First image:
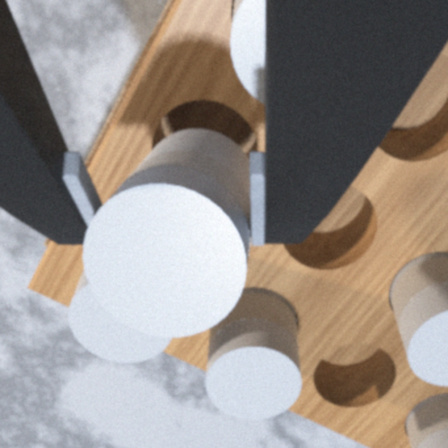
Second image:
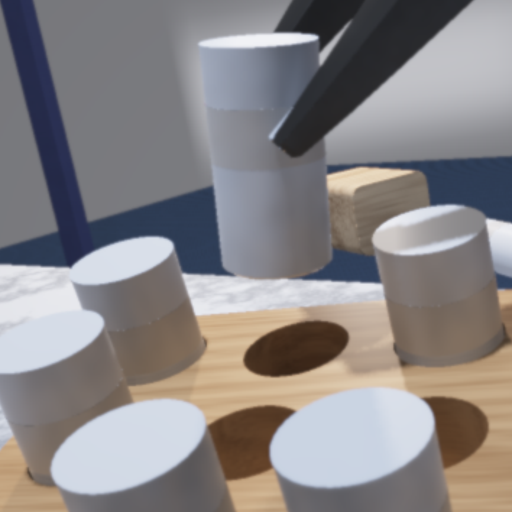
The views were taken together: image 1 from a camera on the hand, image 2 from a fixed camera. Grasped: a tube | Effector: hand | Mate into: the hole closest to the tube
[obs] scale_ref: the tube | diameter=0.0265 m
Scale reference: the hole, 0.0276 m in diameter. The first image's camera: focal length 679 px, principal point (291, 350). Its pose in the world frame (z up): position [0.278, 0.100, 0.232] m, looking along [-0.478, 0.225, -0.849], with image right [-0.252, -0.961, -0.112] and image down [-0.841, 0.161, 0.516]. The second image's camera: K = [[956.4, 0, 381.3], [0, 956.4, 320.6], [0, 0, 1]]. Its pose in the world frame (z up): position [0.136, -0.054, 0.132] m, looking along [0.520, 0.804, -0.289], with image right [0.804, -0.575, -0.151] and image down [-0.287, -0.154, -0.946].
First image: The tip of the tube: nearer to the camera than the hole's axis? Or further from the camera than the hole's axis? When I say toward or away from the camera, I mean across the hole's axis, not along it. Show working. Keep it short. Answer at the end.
The first image: tip at (200, 187), hole at (205, 153)
The second image: tip at (278, 263), hole at (296, 347)
Let g be the gap along the axis, d the offset away from the first image's camera, and s the offset to the right in the first image
s ≈ -0.1 mm
In the first image it looks 7.6 mm out along the axis: 0.37 g + 0.93 d = 7.6
In the second image it looks 20.8 mm out along the axis: 0.89 g + 0.01 d - 0.46 s = 20.8
Solving: g = 23.3 mm, d = -1.1 mm
Answer: nearer
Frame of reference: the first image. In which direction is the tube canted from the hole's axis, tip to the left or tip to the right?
right
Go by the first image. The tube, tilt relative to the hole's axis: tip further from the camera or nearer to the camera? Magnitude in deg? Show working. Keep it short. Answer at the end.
If it were straight, the tube would be seen about 24° from end-on
It's seen about 15° from end-on
Its back end leans 24 - 15 = 9° nearer to the camera, so its tip points further from the camera
Answer: 9 degrees further
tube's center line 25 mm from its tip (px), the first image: (186, 217)
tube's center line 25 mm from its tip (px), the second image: (269, 161)
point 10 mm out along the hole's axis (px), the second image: (286, 313)
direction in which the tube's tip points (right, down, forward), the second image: [0.04, 0.93, 0.37]
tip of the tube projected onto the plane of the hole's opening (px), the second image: (300, 346)
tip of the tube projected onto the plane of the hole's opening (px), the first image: (205, 149)
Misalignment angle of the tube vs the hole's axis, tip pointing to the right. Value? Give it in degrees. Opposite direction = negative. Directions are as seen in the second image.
-10
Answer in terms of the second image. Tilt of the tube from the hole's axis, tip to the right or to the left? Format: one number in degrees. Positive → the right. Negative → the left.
-10
